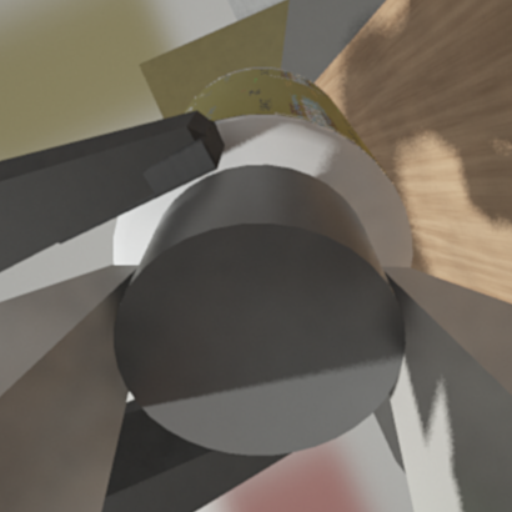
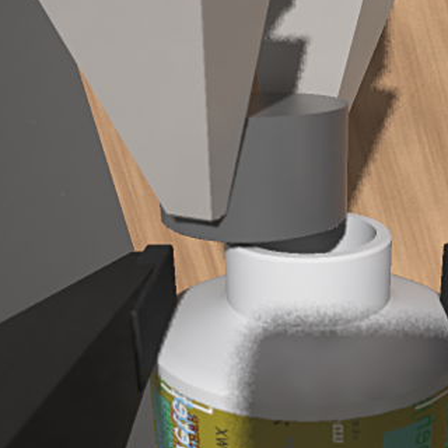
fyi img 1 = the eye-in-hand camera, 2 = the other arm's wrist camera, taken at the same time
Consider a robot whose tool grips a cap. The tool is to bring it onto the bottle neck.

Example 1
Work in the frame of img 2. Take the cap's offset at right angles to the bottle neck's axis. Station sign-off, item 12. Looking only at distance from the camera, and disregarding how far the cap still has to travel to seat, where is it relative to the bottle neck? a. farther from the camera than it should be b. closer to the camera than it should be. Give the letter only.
a
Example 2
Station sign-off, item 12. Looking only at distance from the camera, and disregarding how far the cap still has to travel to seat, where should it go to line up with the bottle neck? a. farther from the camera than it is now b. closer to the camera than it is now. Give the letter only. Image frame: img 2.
b
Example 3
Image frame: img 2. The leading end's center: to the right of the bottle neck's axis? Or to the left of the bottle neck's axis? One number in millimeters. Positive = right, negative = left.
-11
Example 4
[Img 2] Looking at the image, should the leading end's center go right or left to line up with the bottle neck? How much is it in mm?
right, 11 mm
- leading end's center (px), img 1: (260, 270)
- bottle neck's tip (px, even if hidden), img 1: (263, 320)
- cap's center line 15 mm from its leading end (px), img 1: (259, 319)
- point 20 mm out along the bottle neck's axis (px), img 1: (263, 393)
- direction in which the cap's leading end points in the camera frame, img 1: [0.00, -0.47, 0.88]
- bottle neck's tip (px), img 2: (307, 231)
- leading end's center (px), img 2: (254, 214)
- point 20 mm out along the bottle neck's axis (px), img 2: (307, 136)
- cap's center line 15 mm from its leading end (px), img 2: (252, 145)
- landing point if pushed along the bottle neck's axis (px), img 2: (254, 224)
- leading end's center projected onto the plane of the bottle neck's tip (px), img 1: (260, 264)
